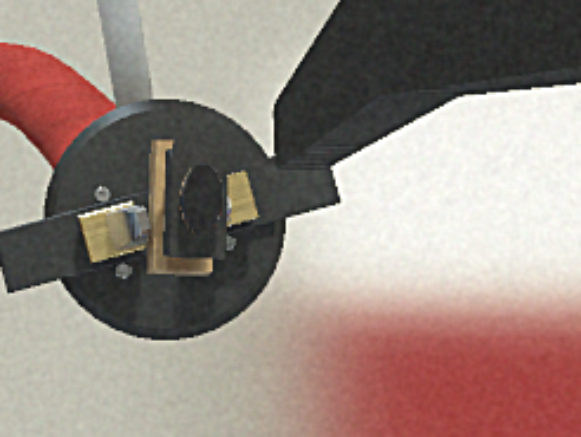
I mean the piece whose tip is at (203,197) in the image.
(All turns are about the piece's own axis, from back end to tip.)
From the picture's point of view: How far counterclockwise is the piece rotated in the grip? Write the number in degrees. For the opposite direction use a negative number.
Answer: -17
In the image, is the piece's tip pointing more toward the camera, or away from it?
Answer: Toward
